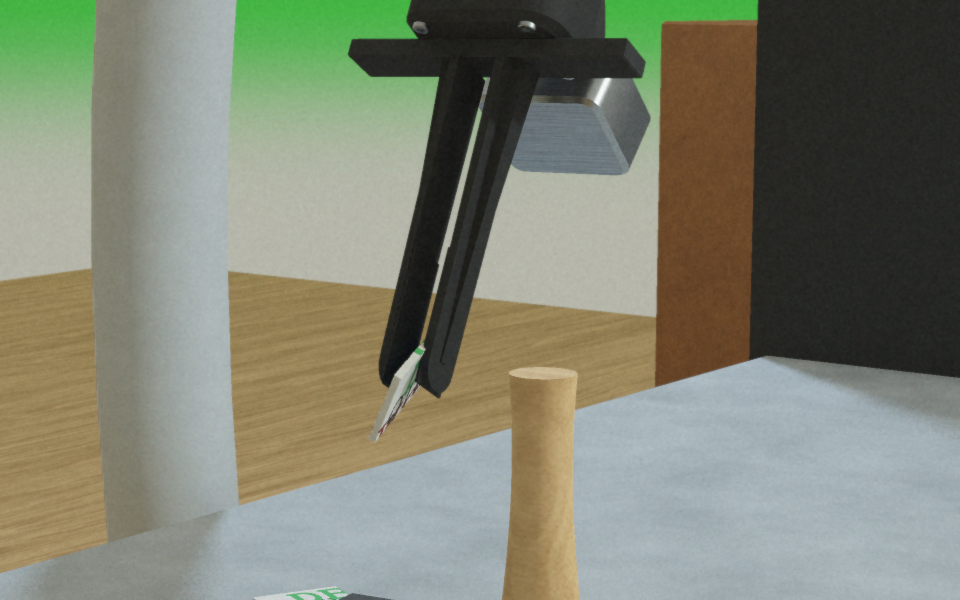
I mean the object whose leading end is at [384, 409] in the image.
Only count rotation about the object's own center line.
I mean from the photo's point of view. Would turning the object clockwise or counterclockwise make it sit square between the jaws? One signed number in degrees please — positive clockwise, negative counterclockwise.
-32

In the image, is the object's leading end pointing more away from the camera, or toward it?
Toward

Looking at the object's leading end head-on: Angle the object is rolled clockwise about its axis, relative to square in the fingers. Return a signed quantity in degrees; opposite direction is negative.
+32

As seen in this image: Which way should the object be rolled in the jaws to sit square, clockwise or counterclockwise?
Counterclockwise
